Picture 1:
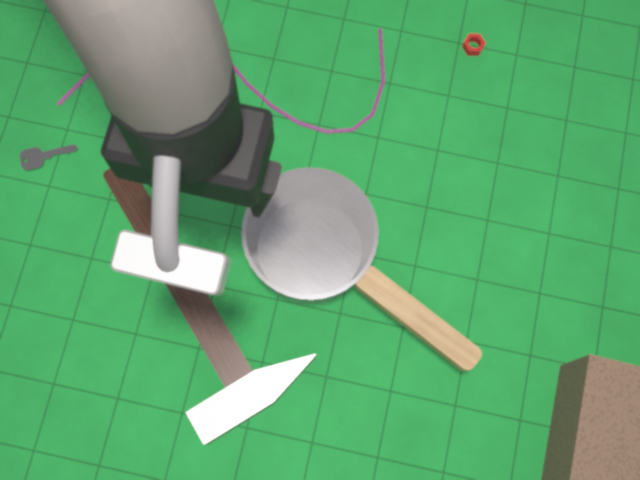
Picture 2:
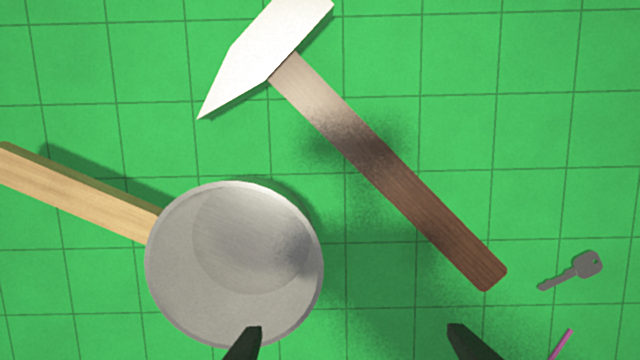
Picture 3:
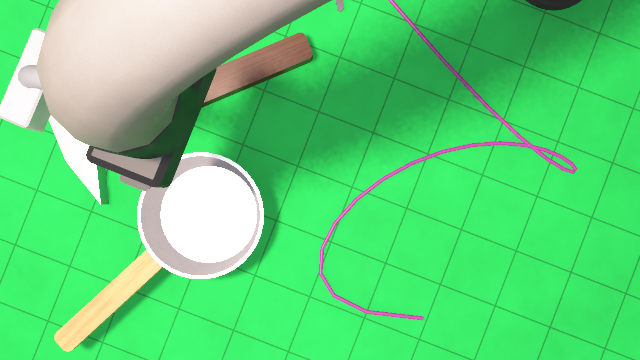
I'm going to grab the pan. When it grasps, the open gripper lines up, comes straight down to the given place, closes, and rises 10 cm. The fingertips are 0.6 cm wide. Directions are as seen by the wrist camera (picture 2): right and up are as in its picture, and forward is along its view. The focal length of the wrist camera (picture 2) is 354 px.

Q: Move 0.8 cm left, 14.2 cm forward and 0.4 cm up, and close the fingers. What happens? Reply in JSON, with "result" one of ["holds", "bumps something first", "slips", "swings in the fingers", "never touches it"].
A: {"result": "holds"}

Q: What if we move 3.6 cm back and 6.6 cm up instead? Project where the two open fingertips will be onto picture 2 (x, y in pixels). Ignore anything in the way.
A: [237, 122] and [500, 117]

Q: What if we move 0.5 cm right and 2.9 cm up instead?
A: [277, 248] and [461, 246]

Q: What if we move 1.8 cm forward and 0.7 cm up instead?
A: [269, 295] and [430, 293]

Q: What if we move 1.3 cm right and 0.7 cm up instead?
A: [300, 312] and [485, 310]
